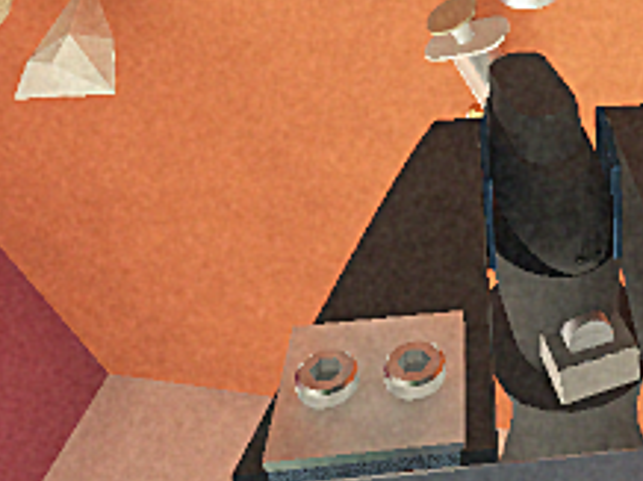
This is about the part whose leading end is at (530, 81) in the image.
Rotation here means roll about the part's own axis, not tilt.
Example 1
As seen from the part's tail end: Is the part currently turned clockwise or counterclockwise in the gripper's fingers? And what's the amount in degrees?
12.1 deg clockwise

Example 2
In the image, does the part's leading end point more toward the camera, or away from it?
Toward
